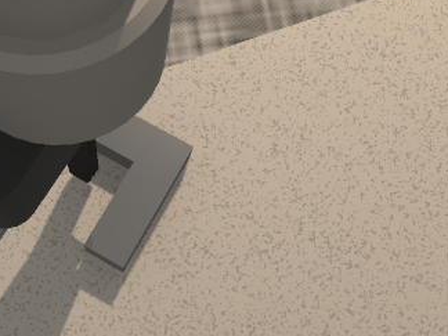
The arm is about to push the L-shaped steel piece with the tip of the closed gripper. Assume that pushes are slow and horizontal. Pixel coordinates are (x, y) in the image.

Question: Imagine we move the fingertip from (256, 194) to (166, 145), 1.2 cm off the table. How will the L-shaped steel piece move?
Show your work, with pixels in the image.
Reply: In the image, it goes mostly left.
The center of mass is at (133, 180).
The push's line passes above the center of mass.
Pushing left, above the center of mass, turns it counterclockwise.
Answer: It slides, and turns counterclockwise by about 20° (seen from above).
